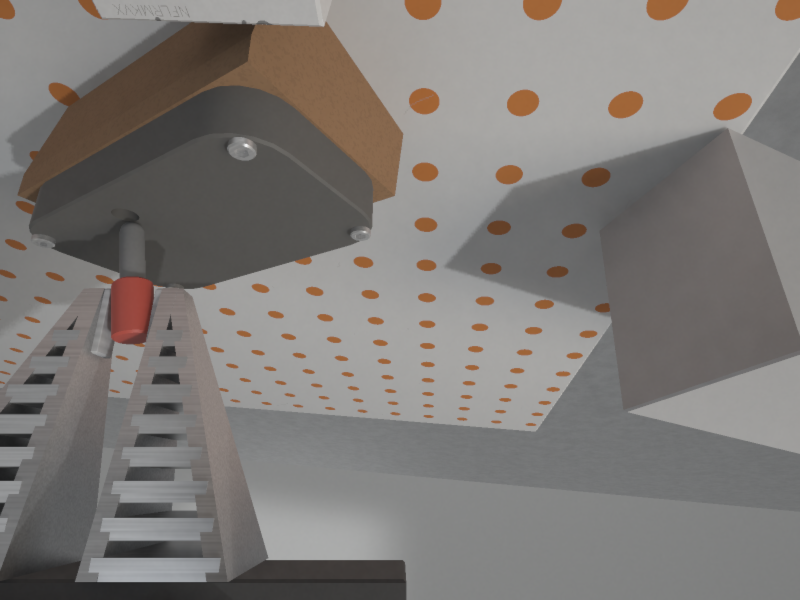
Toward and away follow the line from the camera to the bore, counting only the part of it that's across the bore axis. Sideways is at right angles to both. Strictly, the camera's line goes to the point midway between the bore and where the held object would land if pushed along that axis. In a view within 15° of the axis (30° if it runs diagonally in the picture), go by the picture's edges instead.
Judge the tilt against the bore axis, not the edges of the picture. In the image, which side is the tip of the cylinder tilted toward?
Left
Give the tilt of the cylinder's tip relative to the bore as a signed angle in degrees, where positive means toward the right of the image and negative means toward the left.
-10°
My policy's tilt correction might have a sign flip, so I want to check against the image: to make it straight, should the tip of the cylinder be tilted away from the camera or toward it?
The tip should be tilted toward the camera.
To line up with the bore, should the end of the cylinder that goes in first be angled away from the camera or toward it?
toward
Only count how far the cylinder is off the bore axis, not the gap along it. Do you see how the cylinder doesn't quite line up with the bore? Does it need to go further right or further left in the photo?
It needs to go further left.
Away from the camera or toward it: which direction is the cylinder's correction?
Toward the camera.
